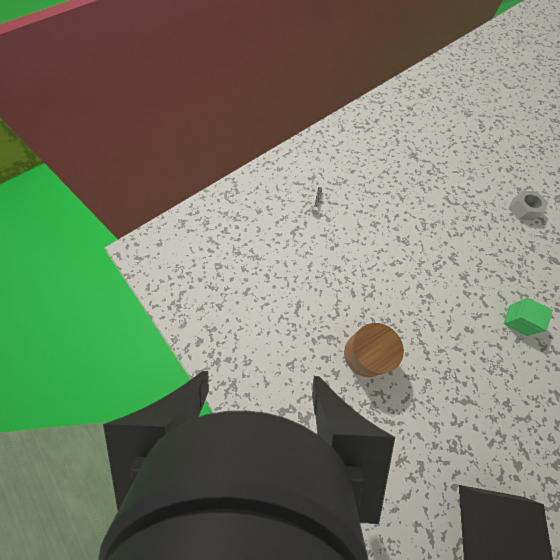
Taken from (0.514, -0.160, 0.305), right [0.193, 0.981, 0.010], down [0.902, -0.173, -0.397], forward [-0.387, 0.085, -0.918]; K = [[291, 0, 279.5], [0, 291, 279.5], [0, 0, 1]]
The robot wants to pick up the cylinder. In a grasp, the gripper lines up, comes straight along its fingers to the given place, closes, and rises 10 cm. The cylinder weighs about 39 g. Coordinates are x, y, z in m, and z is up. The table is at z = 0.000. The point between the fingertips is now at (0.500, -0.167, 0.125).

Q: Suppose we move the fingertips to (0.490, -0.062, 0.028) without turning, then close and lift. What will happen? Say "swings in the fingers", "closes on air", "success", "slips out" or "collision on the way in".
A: success

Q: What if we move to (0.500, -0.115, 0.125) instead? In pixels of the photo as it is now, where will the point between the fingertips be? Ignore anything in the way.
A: (346, 365)

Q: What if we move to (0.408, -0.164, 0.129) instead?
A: (242, 244)

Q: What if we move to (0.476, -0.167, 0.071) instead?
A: (259, 356)

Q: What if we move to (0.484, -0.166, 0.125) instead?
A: (258, 355)

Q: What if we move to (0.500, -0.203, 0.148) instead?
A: (186, 394)

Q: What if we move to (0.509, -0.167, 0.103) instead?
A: (264, 399)

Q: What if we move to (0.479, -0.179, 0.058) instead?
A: (246, 365)

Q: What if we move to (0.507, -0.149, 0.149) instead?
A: (296, 386)
